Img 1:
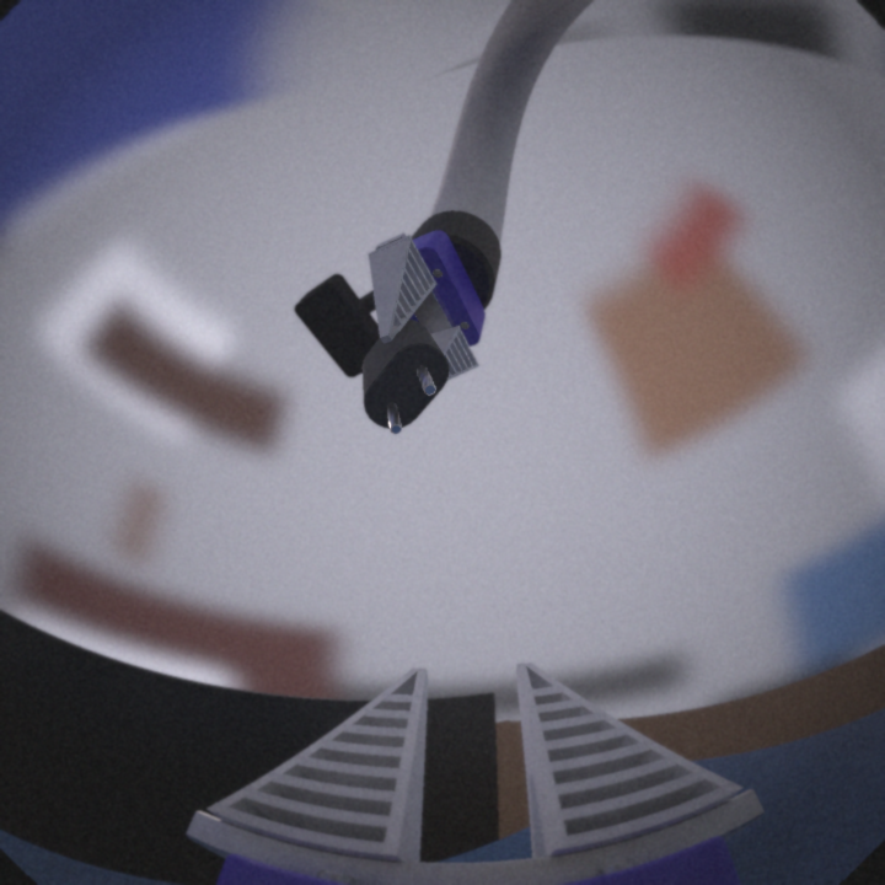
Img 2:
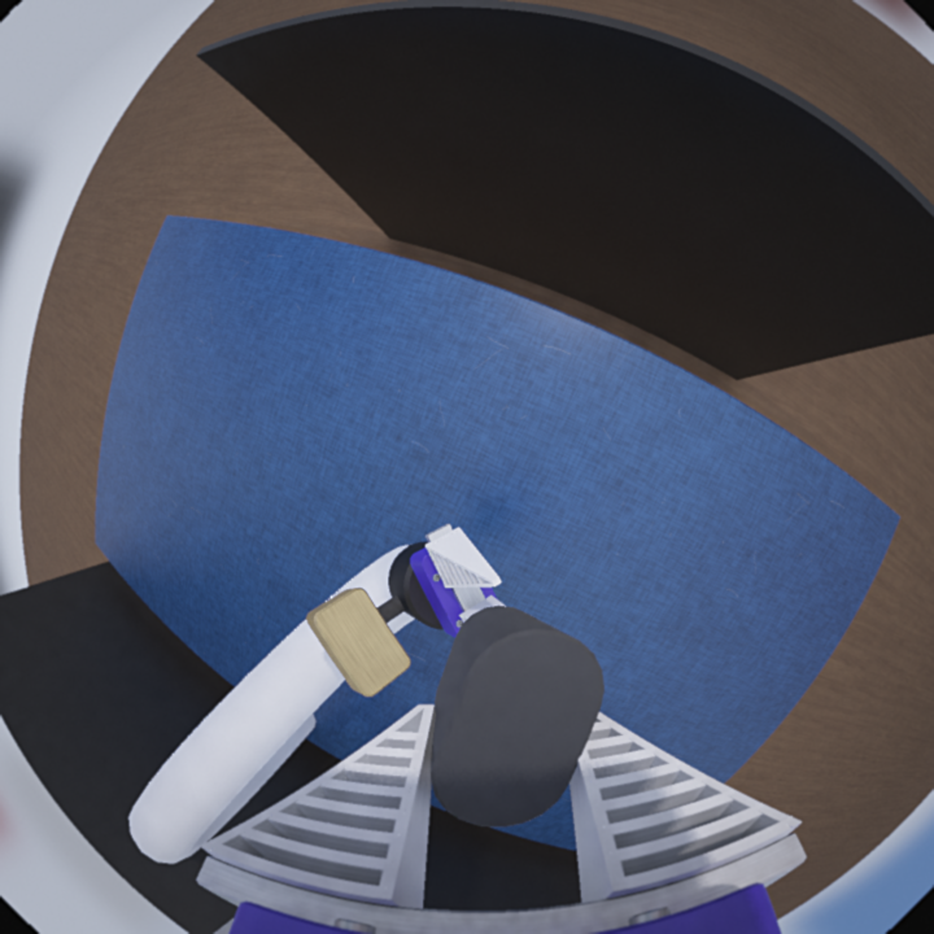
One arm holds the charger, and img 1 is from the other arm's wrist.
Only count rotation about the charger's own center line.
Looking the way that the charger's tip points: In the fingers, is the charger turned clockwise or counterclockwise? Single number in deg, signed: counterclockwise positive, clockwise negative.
-20.7
